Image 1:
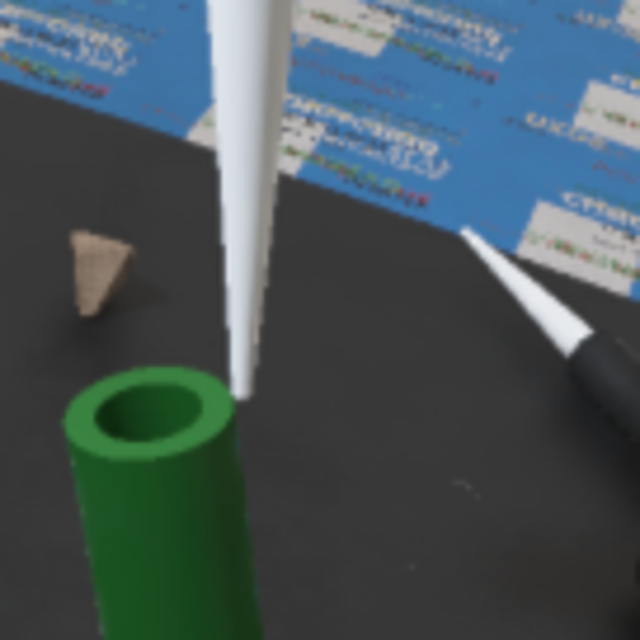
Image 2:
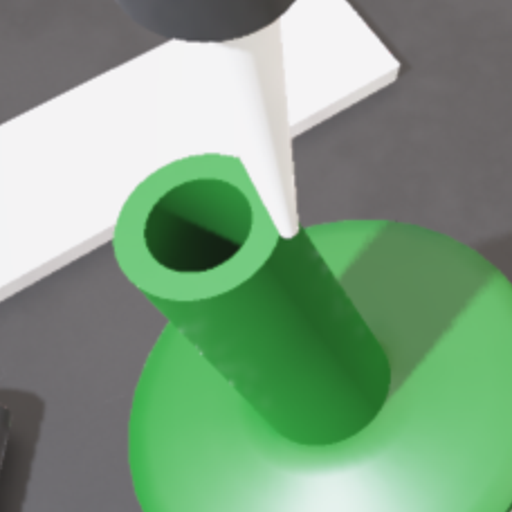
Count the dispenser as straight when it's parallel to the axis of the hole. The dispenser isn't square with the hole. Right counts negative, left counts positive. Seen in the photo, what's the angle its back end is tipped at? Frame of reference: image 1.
-8°
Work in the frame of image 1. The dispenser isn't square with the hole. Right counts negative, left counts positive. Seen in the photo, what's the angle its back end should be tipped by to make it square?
8°
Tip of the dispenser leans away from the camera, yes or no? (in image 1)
Yes
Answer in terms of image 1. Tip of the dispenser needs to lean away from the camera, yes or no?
No
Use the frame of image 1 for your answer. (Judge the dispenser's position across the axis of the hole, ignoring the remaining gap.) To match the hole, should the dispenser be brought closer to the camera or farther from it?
Farther
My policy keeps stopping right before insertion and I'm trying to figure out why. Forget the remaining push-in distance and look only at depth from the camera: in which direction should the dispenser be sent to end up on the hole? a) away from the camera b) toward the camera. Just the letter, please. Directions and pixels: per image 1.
a
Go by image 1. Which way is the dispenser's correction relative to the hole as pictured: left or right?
Left
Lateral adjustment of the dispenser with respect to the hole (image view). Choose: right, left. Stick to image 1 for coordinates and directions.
Left
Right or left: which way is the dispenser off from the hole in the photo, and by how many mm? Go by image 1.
Right, 9 mm
